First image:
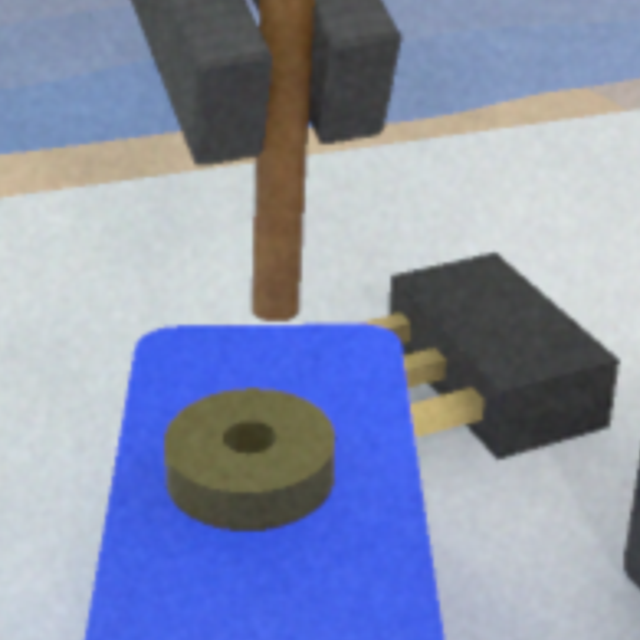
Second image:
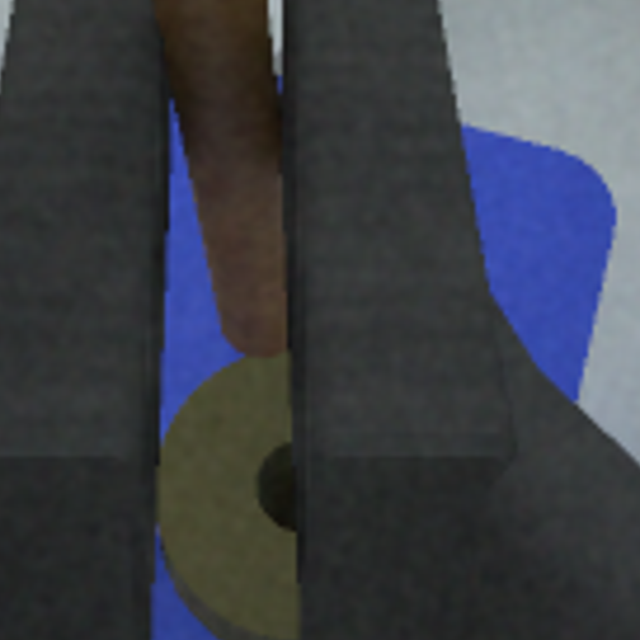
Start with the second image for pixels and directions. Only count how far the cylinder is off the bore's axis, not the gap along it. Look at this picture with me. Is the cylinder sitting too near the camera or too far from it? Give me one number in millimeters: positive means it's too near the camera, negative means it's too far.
-3 mm
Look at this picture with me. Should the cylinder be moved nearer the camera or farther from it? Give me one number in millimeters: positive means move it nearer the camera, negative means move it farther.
+3 mm
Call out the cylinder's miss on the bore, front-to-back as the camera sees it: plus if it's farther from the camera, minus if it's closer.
+3 mm
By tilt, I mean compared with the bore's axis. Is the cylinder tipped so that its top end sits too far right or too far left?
left
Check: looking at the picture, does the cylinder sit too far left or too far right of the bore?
Too far left
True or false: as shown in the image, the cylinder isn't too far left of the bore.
False
